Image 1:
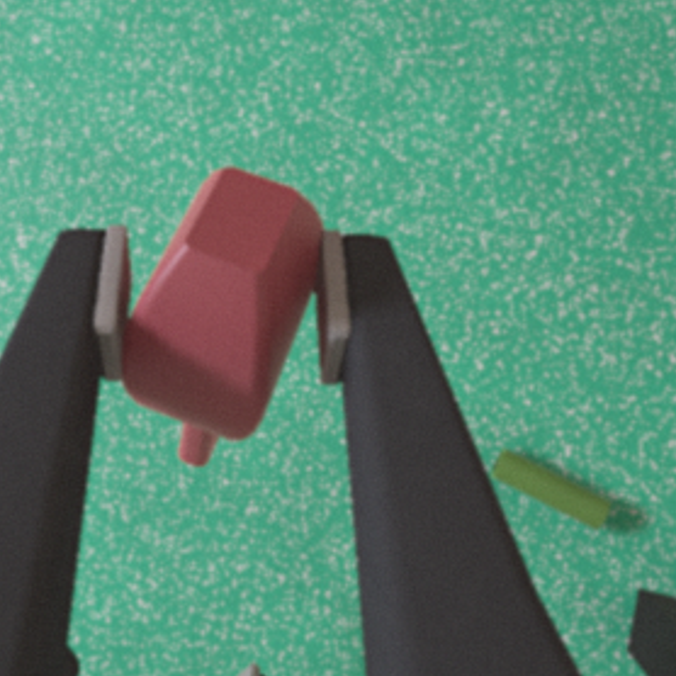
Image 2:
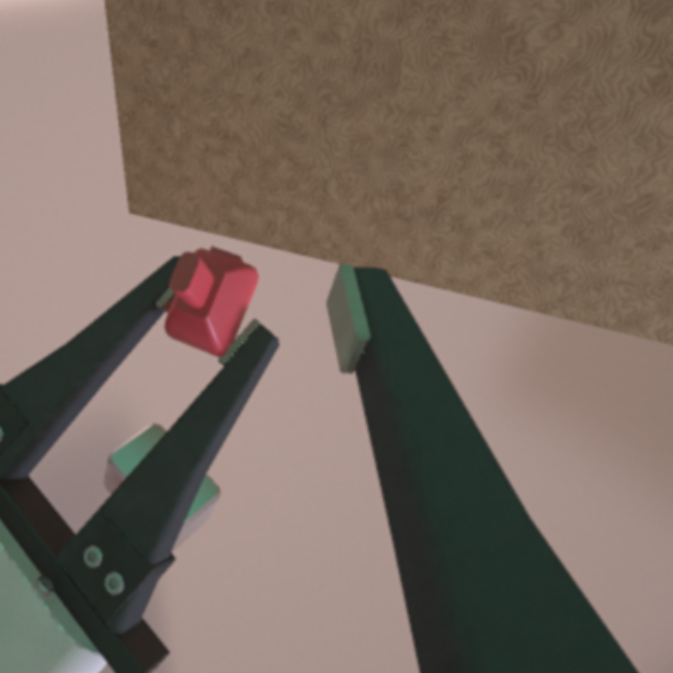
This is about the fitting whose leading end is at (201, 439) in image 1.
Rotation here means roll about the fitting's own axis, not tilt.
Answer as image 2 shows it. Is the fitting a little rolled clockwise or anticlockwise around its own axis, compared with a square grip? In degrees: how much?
19.8 degrees anticlockwise

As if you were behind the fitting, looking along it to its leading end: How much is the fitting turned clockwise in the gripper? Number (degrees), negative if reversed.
+19.8

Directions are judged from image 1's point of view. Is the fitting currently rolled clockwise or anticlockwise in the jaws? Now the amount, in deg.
19.8 degrees clockwise

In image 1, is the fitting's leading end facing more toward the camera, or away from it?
away
